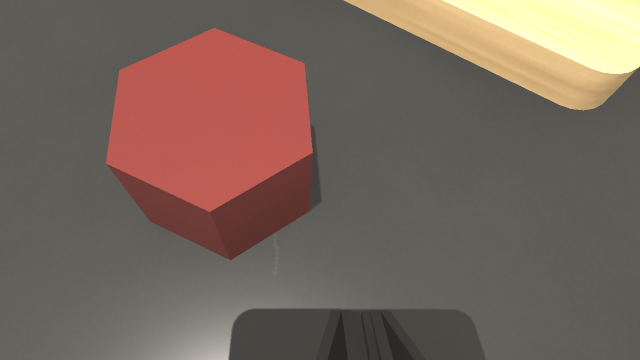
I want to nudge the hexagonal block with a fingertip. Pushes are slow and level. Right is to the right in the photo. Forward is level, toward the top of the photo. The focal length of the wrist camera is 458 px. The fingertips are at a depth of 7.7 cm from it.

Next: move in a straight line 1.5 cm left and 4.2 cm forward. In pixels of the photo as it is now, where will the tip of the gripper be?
(277, 127)

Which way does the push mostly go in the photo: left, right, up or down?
up

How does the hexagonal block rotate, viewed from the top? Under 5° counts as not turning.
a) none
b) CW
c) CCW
c
